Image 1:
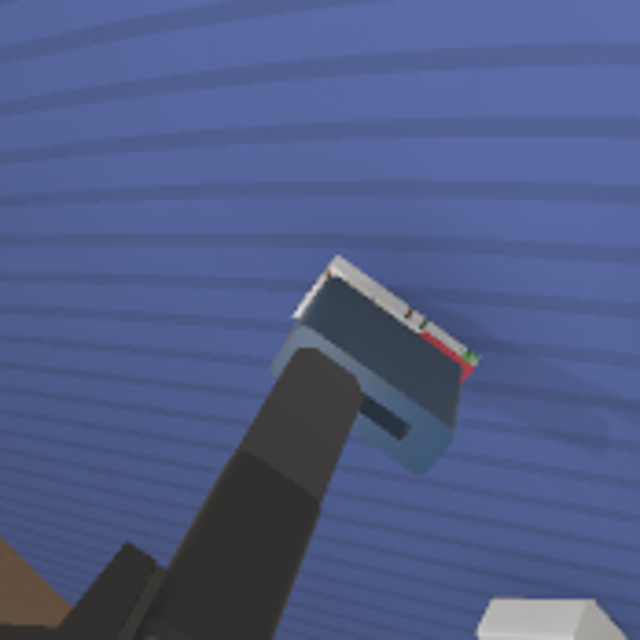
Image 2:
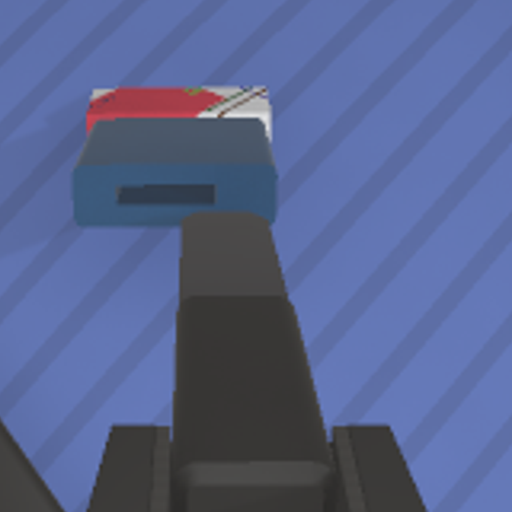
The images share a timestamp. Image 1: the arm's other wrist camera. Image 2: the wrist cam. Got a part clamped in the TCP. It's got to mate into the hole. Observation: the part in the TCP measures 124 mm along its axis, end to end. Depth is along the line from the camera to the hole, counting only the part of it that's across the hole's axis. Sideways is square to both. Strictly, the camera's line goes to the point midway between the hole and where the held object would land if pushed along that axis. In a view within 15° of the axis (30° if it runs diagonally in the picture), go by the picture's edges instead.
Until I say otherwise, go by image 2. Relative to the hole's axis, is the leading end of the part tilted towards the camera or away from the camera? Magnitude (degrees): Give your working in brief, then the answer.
If it were straight, the part would be seen about 19° from end-on
It's seen about 17° from end-on
Its tail end leans 19 - 17 = 2° towards the camera, so its leading end points away from the camera
Answer: away, 2°

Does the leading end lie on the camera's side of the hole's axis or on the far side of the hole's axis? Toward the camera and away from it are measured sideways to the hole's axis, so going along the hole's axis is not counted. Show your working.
Image 2: leading end at (223, 213), hole at (165, 194)
Image 1: leading end at (334, 362), hole at (369, 407)
Let g be the gap along the axis, d the offset away from image 2's camera, and s the offset to the right in image 2
s ≈ 13.9 mm
In image 2 it looks 2.8 mm out along the axis: 0.32 g + 0.94 d - 0.09 s = 2.8
In image 1 it looks -7.9 mm out along the axis: 0.4 g - 0.86 d - 0.31 s = -7.9
Solving: g = 0.2 mm, d = 4.3 mm
Answer: far side

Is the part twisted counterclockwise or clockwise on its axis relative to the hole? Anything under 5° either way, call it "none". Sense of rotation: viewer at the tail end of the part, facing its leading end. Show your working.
Across its leading end, its midline runs from (197, 213) to (249, 213)
Matched to the hole, that would run from (197, 213) to (249, 213)
So it's rolled about 0°
Answer: none

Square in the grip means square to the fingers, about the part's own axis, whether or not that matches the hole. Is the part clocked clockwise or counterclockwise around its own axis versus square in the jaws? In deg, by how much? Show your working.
Across its leading end, its midline runs from (197, 213) to (249, 213)
Square in the fingers, that would run from (197, 213) to (249, 213)
So it's rolled about 0°
Answer: 0°
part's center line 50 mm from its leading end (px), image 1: (289, 453)
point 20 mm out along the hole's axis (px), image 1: (358, 440)
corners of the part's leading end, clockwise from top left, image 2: (197, 211), (249, 211), (249, 214), (197, 214)
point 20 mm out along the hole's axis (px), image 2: (162, 223)
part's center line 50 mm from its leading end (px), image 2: (232, 287)
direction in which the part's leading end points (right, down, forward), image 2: [-0.01, -0.56, 0.83]
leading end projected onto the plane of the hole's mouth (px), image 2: (223, 212)
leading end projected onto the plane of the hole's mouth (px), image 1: (334, 362)

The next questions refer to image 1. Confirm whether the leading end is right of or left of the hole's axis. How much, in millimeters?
left, 12.0 mm

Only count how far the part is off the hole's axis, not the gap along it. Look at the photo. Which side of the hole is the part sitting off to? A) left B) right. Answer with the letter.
A
